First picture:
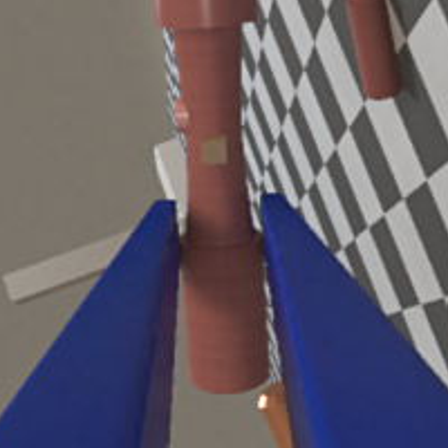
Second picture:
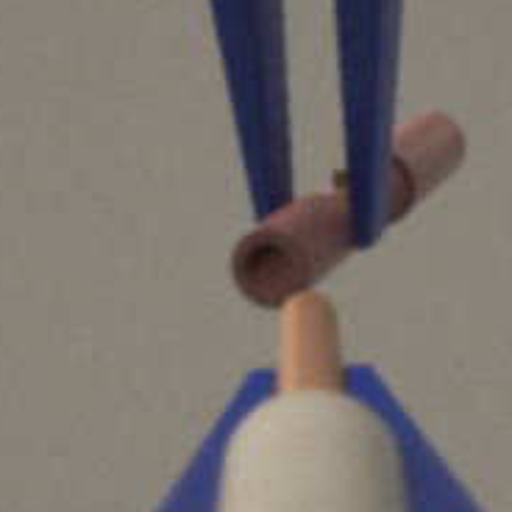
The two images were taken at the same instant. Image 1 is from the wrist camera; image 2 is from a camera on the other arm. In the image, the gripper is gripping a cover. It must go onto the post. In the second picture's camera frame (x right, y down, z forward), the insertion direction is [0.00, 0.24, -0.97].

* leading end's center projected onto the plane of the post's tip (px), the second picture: (268, 278)
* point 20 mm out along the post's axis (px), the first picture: (221, 263)
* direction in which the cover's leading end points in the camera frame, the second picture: [-0.33, 0.32, -0.89]
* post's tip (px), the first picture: (277, 387)
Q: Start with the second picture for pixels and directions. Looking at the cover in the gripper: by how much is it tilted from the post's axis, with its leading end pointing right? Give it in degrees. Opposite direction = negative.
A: -20
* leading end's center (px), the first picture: (229, 376)
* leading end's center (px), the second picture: (269, 269)
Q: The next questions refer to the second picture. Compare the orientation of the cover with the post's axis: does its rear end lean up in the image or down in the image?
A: up
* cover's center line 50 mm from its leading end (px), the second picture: (378, 186)
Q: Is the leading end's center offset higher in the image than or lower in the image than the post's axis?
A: higher
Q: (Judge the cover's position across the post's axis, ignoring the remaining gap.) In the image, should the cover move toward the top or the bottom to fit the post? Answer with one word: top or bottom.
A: bottom
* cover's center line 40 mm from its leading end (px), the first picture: (211, 92)
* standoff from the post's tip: 6.0 mm
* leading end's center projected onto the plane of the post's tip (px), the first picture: (247, 414)
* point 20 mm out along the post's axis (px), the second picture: (308, 285)
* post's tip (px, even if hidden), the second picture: (309, 316)
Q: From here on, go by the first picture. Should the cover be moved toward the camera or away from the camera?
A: away from the camera
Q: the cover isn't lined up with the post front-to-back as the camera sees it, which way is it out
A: forward, toward the camera
